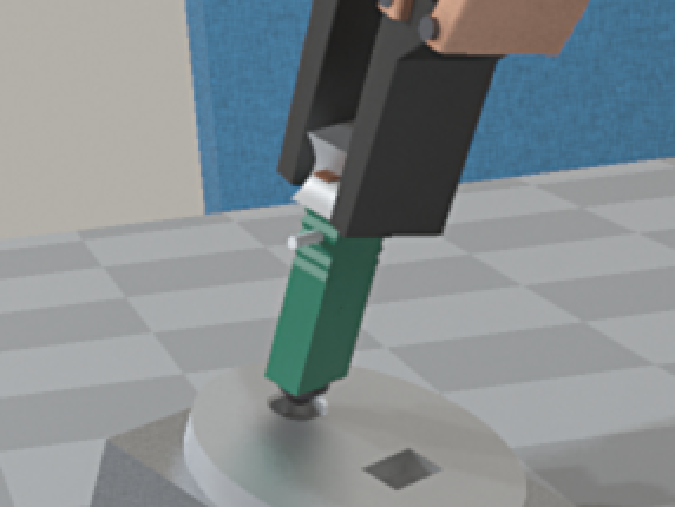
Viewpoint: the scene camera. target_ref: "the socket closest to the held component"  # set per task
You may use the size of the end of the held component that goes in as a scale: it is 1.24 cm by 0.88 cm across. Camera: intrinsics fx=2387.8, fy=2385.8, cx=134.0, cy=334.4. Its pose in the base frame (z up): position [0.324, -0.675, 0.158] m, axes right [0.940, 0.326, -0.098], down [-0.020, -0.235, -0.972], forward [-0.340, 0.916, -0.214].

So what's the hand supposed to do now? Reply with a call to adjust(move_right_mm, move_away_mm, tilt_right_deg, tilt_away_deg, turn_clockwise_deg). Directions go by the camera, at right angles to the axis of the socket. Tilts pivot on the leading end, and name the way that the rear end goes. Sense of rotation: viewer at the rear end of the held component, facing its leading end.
adjust(-0.1, 0.1, 0, 0, 0)
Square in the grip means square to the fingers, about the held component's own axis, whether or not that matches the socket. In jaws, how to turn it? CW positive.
+22°
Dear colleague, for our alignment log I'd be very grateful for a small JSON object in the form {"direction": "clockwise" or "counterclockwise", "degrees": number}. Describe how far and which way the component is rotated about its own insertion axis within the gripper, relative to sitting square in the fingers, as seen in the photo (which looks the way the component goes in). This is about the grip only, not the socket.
{"direction": "counterclockwise", "degrees": 22}
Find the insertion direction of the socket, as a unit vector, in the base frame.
[-0.36, 0.16, -0.92]
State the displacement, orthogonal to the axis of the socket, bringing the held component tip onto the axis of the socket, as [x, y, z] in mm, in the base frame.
[-0.1, 0.1, 0.0]
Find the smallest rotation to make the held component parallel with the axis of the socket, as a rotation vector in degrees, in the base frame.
[0, 0, 0]
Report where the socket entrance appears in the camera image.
x=298, y=404
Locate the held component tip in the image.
x=299, y=399
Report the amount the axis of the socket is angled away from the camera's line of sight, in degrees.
62°
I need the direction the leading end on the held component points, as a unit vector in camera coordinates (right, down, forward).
[-0.19, 0.87, 0.46]
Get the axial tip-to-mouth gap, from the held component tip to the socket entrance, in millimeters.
1 mm
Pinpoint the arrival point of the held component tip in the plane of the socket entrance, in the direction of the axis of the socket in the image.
x=298, y=404
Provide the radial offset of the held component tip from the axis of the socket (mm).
0 mm
